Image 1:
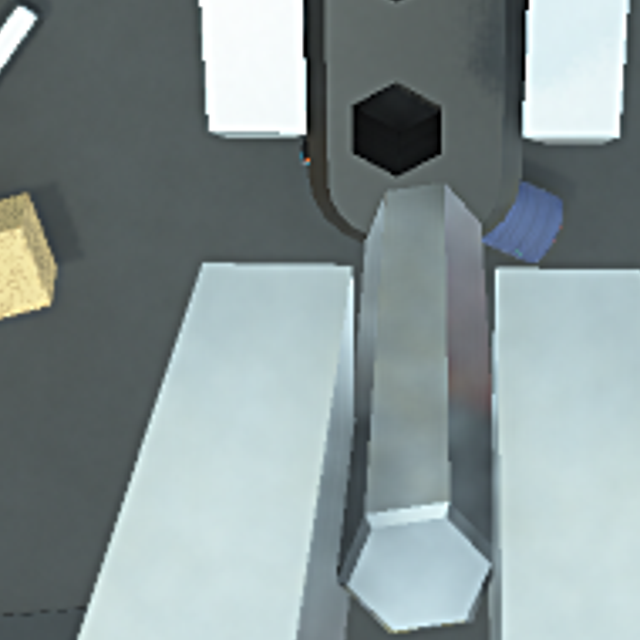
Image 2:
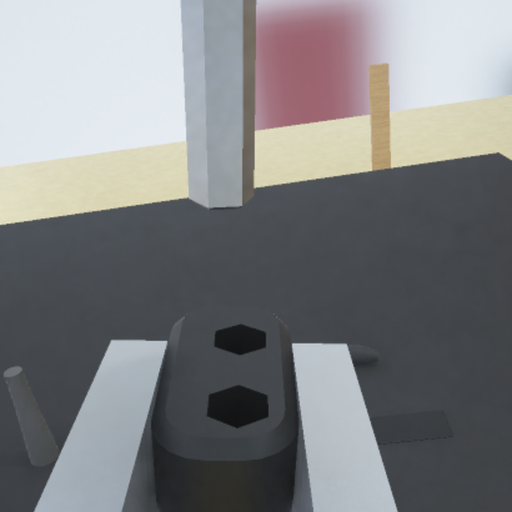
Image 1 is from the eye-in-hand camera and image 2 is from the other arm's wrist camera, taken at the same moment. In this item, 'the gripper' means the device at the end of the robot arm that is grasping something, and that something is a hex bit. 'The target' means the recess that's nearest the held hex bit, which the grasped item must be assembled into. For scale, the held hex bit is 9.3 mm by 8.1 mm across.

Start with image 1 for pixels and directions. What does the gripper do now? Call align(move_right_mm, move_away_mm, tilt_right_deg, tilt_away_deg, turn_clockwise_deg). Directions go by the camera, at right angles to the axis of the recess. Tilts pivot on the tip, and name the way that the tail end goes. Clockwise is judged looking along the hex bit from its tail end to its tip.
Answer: align(-2.9, 1.3, -1, 1, -20)
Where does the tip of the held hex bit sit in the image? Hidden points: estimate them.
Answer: [423, 229]
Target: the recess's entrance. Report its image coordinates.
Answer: [396, 130]
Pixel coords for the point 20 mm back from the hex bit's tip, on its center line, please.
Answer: [422, 351]
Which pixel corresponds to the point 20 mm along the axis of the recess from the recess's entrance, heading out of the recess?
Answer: [388, 221]
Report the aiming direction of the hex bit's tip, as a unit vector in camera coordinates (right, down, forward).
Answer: [-0.05, -0.39, 0.92]
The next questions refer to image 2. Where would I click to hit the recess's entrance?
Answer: [240, 339]
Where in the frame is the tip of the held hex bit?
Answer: [221, 200]
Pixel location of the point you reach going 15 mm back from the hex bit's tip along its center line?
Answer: [220, 91]
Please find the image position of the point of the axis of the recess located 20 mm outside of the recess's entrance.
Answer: [242, 223]
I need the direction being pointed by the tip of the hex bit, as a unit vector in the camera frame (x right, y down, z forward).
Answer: [-0.02, 0.88, 0.48]
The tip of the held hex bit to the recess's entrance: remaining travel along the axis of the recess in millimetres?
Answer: 23.8 mm
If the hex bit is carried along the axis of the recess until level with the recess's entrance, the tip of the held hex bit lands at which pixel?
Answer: [221, 342]
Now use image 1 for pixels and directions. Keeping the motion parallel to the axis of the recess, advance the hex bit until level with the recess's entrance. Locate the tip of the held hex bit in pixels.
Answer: [428, 119]
